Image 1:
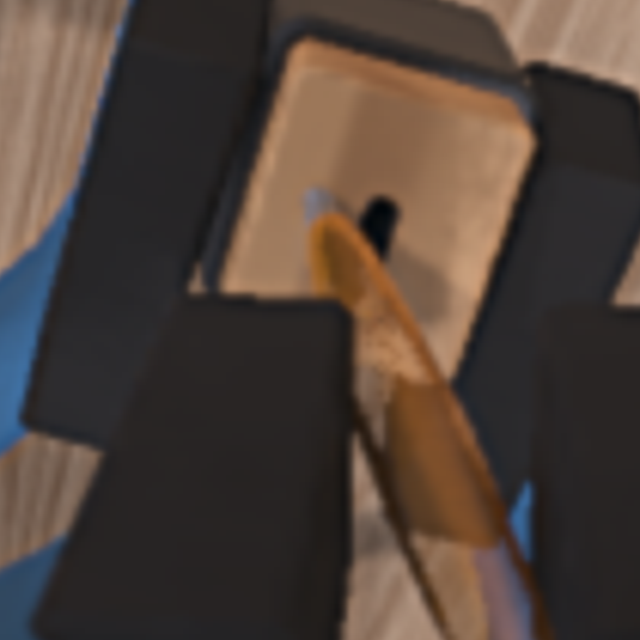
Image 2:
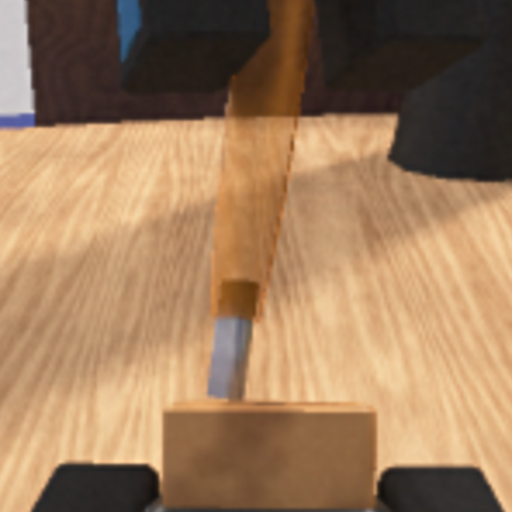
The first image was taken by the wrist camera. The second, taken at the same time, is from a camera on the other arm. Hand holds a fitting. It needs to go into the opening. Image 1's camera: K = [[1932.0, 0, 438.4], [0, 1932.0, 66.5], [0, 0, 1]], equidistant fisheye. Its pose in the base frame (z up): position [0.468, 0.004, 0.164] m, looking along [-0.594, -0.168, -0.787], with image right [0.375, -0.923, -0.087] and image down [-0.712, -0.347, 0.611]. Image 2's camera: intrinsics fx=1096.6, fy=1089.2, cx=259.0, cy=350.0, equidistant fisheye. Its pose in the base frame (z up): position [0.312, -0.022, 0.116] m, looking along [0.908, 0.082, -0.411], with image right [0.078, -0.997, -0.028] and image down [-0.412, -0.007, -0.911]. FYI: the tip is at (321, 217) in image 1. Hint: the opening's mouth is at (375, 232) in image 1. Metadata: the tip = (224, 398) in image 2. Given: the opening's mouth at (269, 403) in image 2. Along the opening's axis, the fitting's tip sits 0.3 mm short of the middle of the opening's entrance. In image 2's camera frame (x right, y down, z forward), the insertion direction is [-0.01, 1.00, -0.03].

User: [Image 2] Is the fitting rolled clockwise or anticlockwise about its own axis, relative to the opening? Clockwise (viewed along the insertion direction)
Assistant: anticlockwise
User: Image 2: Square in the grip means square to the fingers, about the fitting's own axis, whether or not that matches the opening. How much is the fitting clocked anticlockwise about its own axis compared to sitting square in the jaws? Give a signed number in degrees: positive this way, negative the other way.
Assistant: 14.3
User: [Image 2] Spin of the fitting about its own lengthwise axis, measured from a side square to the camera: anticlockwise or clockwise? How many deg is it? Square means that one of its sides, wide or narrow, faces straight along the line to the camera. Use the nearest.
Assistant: Hard to tell from this view: probably between 18.0 deg anticlockwise and 49.0 deg anticlockwise. I'd look again from closer, or from another side.
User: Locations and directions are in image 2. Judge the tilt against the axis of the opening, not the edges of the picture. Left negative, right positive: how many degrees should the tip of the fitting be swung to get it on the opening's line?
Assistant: 6.8°
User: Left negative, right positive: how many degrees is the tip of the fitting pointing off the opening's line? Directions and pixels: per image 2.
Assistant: -6.8°
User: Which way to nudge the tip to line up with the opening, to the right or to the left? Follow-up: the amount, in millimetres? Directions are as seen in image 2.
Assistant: right, 4 mm
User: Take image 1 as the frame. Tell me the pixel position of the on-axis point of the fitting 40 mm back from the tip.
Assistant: (455, 535)
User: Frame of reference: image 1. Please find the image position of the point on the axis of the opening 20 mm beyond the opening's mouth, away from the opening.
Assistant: (396, 354)
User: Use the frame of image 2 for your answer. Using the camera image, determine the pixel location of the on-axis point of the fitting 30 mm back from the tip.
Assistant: (272, 35)
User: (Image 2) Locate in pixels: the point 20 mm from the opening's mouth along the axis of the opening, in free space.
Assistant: (271, 153)
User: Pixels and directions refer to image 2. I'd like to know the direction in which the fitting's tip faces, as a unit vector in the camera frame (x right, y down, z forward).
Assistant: [-0.13, 0.99, -0.03]
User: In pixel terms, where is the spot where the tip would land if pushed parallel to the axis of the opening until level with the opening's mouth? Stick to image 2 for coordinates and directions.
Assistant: (224, 402)
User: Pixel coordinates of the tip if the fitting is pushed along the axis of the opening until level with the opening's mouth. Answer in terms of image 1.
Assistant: (320, 216)
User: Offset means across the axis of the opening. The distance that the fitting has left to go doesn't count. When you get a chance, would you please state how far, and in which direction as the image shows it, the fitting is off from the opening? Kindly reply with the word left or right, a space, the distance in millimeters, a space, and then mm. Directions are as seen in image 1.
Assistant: left 3 mm
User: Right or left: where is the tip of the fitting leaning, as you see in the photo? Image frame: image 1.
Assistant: left
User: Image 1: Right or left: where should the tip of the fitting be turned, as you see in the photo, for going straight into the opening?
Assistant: right
